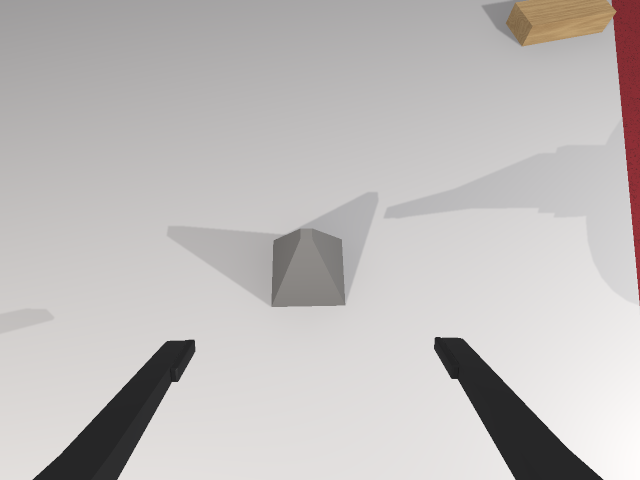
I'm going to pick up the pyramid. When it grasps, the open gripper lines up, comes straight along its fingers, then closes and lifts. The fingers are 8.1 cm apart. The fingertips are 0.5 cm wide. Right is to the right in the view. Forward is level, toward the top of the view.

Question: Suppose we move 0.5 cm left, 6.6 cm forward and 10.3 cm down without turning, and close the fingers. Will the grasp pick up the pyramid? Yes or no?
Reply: Yes

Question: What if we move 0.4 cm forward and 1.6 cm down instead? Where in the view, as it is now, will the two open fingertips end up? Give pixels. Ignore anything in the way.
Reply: (208, 343) and (421, 340)

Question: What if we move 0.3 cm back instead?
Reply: (194, 355) and (435, 352)

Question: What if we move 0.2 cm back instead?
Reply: (194, 351) and (434, 349)
